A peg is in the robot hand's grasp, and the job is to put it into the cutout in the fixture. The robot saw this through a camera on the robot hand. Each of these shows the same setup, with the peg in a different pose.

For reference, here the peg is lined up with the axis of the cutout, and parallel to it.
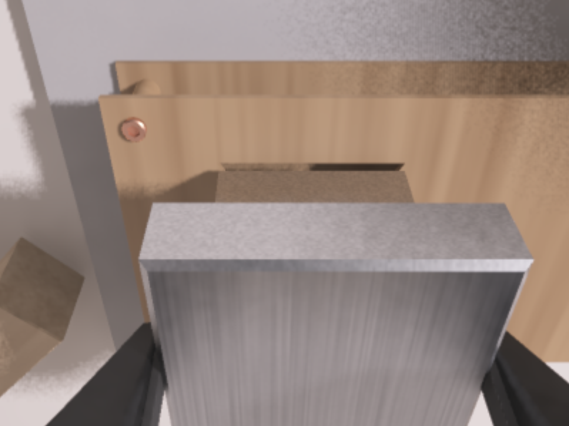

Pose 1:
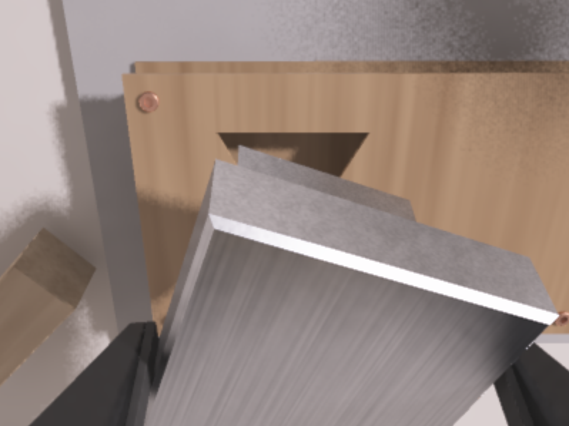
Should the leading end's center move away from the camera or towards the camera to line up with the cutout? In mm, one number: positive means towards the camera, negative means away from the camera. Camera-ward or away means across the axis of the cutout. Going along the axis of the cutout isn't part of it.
-1.1
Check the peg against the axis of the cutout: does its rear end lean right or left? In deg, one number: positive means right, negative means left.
-2
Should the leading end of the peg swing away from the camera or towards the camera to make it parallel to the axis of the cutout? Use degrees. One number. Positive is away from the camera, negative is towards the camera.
11
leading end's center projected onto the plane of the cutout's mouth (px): x=300, y=170
